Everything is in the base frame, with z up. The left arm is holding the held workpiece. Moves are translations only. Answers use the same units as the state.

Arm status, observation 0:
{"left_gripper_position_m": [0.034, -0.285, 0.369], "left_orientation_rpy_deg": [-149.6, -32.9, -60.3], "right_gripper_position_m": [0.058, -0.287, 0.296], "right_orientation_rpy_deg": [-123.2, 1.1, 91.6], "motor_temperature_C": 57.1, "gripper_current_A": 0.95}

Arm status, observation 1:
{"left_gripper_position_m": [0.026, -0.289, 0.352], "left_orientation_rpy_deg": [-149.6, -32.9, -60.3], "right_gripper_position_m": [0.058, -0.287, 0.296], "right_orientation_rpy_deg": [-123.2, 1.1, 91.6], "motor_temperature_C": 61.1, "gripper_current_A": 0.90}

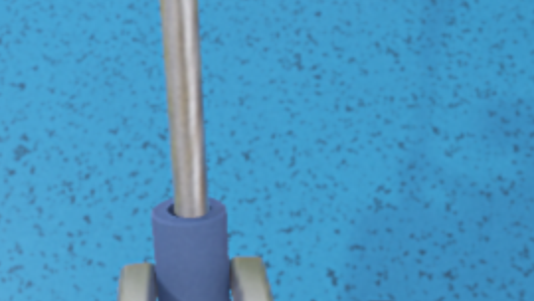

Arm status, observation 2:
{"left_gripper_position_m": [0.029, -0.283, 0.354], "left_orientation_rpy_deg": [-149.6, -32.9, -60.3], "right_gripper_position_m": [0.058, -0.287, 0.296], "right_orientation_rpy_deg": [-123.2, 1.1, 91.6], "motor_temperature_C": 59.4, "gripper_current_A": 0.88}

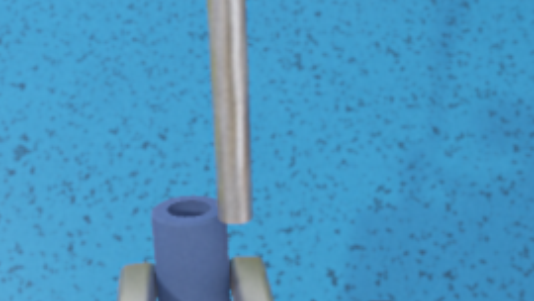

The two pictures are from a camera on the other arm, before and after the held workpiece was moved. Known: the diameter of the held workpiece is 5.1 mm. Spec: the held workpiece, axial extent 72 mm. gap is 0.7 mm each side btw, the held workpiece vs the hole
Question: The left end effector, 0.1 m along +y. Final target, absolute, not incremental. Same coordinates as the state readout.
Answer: [0.029, -0.183, 0.354]

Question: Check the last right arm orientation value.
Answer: [-123.2, 1.1, 91.6]
